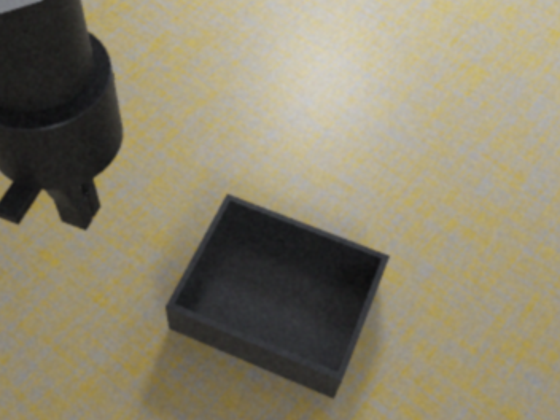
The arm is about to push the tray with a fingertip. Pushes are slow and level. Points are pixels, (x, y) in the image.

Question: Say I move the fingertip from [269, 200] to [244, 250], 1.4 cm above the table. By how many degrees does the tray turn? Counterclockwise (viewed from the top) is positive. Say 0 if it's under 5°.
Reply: 19
